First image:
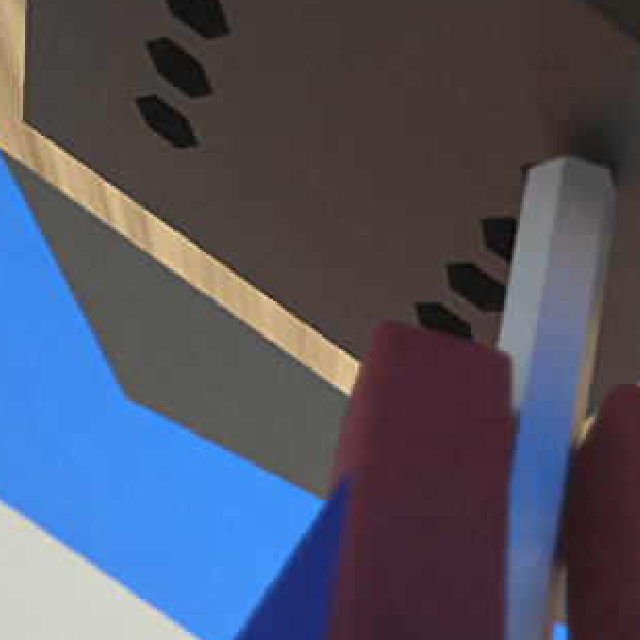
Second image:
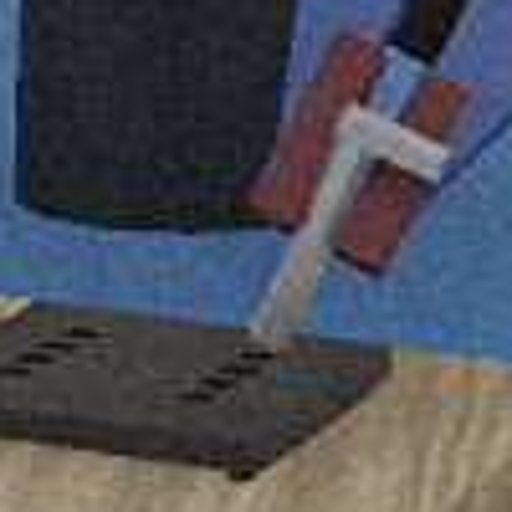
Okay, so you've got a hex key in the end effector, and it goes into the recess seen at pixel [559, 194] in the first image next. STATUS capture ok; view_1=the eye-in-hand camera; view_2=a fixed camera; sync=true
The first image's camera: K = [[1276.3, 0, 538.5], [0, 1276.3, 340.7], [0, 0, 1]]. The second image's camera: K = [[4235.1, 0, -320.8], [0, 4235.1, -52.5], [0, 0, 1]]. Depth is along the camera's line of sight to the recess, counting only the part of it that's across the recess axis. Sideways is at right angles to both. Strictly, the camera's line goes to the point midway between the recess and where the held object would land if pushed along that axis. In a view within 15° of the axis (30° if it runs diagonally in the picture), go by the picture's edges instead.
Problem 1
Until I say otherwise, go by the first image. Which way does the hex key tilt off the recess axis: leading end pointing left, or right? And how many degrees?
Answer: 21.4° left
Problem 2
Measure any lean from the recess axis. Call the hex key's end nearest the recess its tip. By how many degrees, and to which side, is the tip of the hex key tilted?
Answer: 21.4° to the left
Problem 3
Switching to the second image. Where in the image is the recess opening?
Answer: [259, 357]
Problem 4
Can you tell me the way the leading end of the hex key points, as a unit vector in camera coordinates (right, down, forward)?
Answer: [-0.34, 0.89, 0.31]
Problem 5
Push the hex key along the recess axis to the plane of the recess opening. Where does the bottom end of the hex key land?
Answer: [267, 351]
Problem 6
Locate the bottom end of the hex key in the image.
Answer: [267, 343]
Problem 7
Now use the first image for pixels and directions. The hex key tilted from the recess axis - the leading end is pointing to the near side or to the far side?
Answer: near side
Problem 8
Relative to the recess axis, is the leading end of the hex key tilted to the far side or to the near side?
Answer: near side
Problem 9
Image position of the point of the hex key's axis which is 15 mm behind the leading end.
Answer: [540, 389]
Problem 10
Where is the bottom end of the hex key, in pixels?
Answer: [574, 177]
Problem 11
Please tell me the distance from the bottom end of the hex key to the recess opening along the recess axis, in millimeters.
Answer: 1
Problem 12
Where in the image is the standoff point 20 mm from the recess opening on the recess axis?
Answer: [406, 419]
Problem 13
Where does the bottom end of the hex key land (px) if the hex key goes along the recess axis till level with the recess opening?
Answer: [582, 166]
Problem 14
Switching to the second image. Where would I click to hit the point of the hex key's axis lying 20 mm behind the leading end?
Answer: [318, 227]
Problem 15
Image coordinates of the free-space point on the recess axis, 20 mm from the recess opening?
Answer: [263, 225]
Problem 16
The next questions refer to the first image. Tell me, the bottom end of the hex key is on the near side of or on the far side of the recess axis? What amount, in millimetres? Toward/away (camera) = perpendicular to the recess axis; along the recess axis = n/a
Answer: 4 mm to the near side
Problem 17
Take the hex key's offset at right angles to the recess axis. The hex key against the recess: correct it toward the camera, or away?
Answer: away
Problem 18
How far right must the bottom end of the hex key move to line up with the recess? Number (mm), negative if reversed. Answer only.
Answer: 0
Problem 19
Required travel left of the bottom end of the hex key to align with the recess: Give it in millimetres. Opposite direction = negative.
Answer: 0
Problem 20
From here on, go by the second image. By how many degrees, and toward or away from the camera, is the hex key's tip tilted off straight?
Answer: 7.3 degrees, away from the camera.
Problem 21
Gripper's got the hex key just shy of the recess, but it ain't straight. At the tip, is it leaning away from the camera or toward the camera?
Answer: Away
